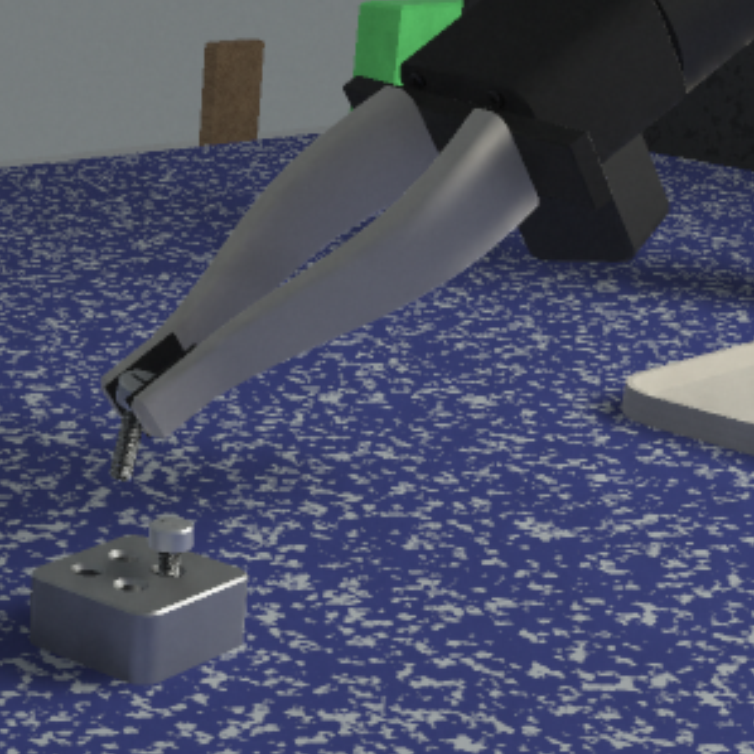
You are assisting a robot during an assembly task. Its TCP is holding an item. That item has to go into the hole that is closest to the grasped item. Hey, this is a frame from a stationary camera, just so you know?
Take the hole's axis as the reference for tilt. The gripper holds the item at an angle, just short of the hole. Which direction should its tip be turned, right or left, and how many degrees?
Right, 8.6 degrees
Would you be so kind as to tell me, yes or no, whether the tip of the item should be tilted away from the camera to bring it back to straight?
No
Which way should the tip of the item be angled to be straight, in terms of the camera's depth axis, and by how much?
Toward the camera, 15.0°
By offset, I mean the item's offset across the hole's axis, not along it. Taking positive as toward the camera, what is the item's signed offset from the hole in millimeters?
-4.2 mm
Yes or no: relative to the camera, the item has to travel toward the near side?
Yes
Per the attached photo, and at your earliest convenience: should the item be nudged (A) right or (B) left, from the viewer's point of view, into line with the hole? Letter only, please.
A
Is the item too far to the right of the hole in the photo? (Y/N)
N
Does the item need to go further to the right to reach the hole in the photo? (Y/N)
Y
